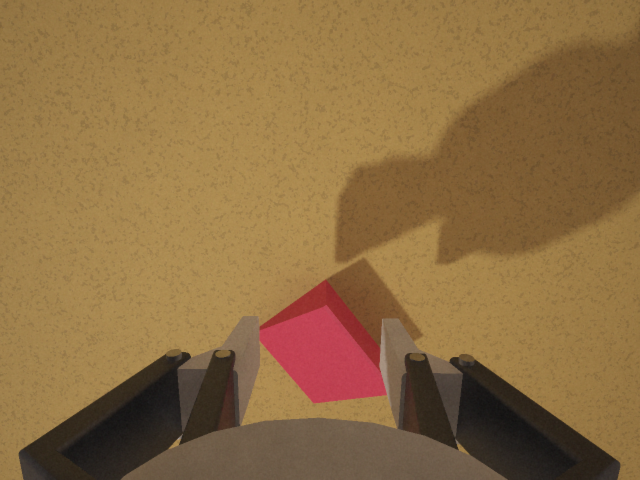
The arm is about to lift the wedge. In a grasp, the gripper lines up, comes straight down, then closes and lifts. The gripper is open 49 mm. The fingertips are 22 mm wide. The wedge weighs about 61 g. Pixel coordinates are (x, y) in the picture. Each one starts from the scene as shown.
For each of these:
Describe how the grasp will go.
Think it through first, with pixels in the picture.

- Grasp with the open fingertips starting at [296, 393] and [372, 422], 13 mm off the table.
Way in: clear.
The fingers overlap it by 5 mm from their tips.
They meet a corner or a slope.
That's too steep for friction to hold.
Answer: It slips out of the fingers as they lift.

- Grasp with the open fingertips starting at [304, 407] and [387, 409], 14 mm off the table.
Way in: clear.
The fingers overlap it by 6 mm from their tips.
They meet a corner or a slope.
That's too steep for friction to hold.
Answer: It slips out of the fingers as they lift.
